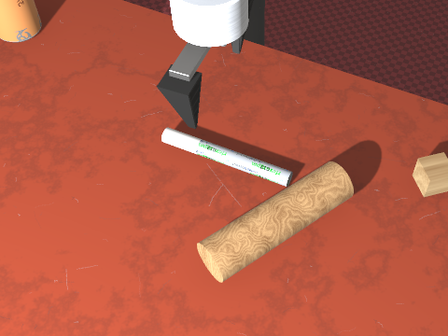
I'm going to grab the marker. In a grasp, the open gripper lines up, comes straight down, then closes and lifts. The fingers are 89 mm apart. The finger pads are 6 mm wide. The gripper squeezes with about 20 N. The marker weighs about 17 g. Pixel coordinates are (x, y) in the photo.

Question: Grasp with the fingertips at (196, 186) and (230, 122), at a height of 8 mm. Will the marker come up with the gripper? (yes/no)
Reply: yes
